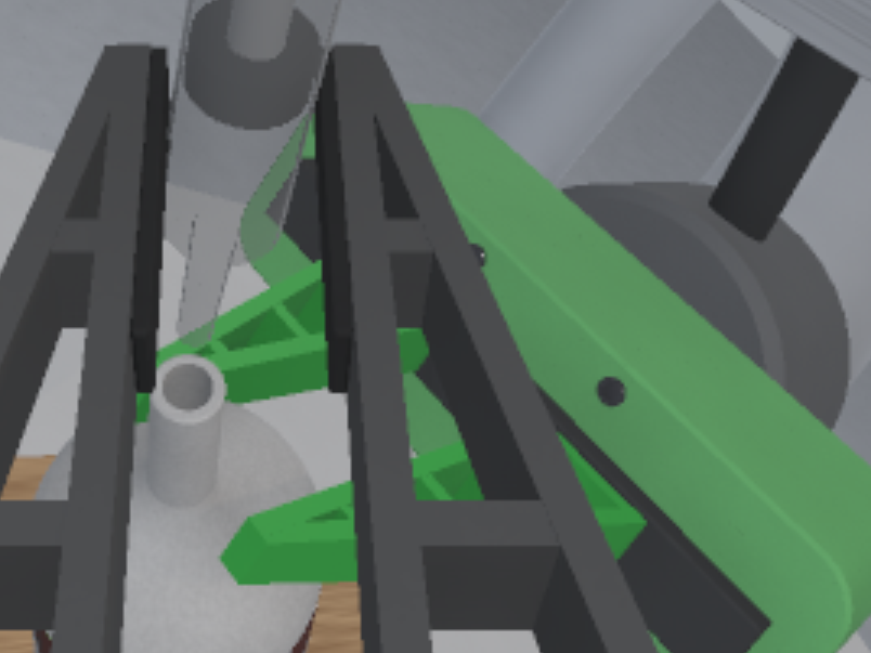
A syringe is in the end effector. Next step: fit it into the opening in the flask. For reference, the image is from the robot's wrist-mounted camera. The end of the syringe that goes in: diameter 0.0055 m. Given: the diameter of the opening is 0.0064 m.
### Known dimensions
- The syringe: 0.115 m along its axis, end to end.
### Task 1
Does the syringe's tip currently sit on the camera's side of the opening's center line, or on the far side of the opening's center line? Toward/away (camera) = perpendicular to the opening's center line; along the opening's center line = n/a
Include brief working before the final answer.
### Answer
Leading end at (194, 331), opening at (187, 386)
Gap along the axis ≈ 5.2 mm
Pushed straight in, it lands at (192, 354)
Its miss has a component of 32.3 px away from the camera
Scale that way ≈ 7.27 px/mm
Offset = 32.3 / 7.27 = 4.4 mm
=> far side
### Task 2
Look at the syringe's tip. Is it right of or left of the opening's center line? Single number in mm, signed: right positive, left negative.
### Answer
0.3
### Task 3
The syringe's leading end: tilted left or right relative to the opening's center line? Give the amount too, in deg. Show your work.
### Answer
Leading end at (194, 331)
50 mm back along its center line: (253, 47)
If it were straight, that would be at (215, 45)
The difference has a component of 39.0 px right
At about 10.13 px/mm, that's 39.0 / 10.13 = 3.8 mm
Its rear end leans asin(3.8 / 50) = 4° that way, so its leading end points left
=> 4° left
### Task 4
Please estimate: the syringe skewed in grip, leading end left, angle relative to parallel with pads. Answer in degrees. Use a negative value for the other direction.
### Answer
8
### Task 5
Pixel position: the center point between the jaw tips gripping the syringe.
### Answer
(241, 77)
